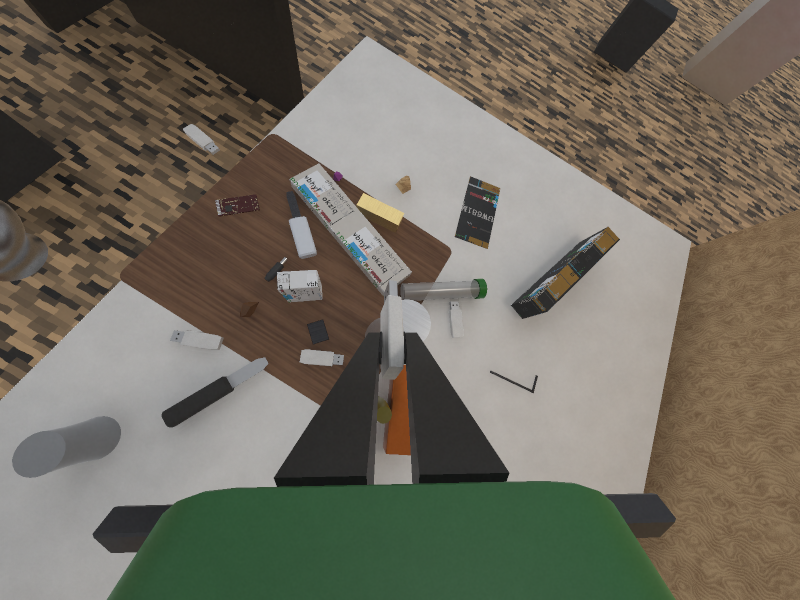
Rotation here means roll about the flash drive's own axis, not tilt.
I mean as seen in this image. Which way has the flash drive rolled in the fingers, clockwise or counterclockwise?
clockwise
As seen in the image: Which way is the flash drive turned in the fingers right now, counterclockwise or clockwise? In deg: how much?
15.3° clockwise
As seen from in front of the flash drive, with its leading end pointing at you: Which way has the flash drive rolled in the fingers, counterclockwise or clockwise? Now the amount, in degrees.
15.3° counterclockwise
